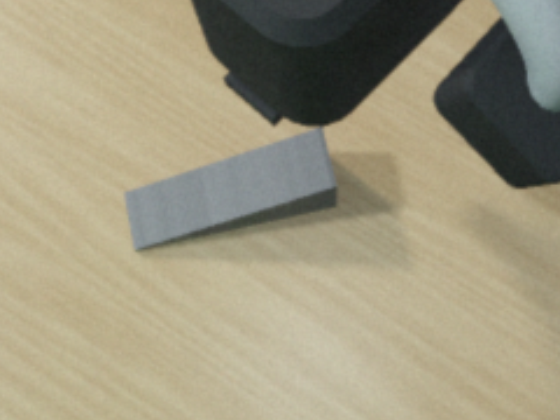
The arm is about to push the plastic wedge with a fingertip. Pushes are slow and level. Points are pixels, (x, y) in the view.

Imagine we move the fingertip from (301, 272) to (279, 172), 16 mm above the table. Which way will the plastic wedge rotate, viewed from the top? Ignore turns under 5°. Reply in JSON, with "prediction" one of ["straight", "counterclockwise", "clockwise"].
{"prediction": "counterclockwise"}

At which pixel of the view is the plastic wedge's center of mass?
(256, 187)

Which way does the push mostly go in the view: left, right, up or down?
up
